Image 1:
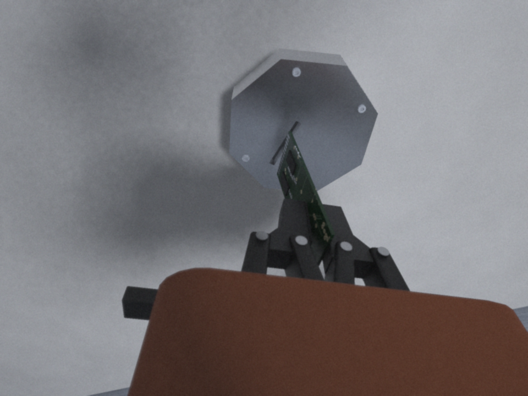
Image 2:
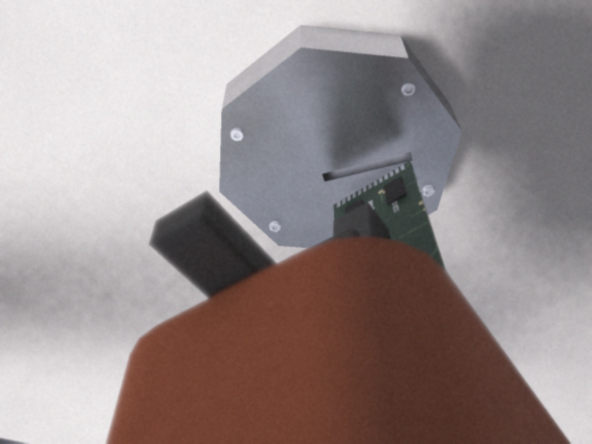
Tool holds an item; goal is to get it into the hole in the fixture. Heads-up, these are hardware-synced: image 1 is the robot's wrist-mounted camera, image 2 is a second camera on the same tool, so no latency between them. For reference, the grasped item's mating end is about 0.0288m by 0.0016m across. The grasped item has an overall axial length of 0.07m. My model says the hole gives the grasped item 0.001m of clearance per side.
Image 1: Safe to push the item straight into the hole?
Not yet. Tilt the item's rear end 9.7 deg left and 7.2 deg closer to the camera, pivoting on its tip. Twist it 17.8 deg clockwise, as seen from its rear end. Shift the item 1.0 mm right. Then push it straight in.
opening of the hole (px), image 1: (284, 144)
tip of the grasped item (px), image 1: (283, 153)
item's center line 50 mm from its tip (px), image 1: (308, 221)
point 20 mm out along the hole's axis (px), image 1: (286, 163)
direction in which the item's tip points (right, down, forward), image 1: [-0.18, -0.69, 0.70]
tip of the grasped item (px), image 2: (372, 184)
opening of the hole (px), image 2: (366, 167)
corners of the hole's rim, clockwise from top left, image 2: (321, 173), (410, 151), (412, 160), (324, 181)
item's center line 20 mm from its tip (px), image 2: (376, 211)
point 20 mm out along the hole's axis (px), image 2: (372, 202)
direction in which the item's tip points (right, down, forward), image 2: [0.05, -0.45, 0.89]
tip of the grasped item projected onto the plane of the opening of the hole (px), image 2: (369, 168)
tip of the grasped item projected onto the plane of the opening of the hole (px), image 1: (282, 144)
